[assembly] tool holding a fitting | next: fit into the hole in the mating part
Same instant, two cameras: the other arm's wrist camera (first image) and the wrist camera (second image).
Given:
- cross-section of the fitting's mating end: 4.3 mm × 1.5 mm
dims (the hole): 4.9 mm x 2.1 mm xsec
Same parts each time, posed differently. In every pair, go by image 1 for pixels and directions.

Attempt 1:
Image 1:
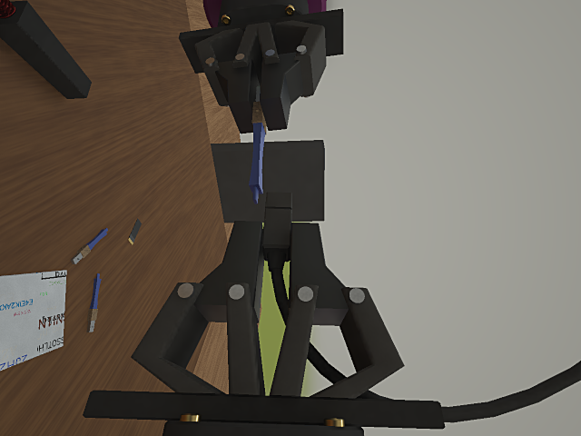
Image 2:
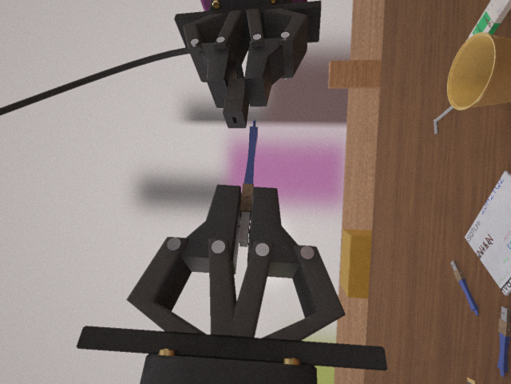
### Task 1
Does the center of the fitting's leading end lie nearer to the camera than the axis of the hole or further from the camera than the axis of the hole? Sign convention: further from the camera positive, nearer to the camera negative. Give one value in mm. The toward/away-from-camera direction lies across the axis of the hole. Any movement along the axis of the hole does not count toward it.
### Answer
3
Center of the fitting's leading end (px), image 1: (255,201)

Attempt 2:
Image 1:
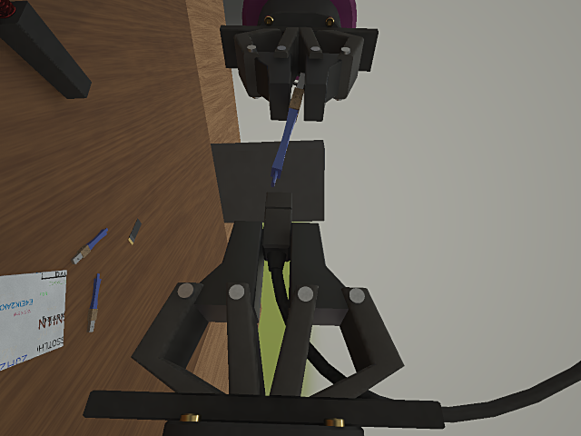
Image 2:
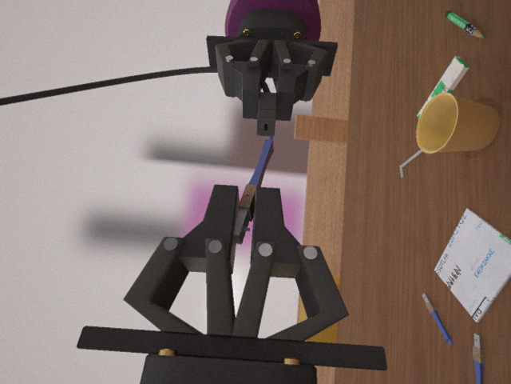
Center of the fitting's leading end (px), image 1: (272,184)
